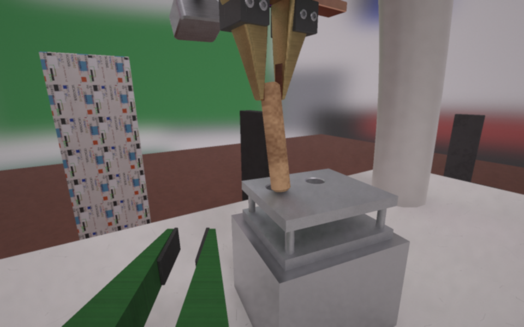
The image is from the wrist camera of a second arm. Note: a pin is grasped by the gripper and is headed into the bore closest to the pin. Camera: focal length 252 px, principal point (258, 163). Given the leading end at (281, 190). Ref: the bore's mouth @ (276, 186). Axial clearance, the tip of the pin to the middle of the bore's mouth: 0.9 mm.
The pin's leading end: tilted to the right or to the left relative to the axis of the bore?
right

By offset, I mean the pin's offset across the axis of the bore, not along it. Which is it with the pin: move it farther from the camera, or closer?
Move it farther from the camera, 8 mm.

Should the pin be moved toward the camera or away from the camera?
away from the camera

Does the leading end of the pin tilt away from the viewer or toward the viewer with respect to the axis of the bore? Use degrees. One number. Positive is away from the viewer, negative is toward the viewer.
-6.7

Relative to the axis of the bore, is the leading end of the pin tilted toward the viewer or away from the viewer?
toward

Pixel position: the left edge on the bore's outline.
(266, 186)

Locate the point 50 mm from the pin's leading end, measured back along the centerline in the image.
(272, 110)

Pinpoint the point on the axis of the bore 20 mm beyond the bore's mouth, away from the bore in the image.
(276, 157)

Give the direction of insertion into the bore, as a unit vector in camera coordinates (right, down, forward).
[0.01, 0.97, 0.26]

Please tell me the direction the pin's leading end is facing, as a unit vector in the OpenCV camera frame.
[0.12, 0.98, 0.13]

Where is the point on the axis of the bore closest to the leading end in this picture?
(276, 185)

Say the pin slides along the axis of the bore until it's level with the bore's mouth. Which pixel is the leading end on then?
(281, 191)
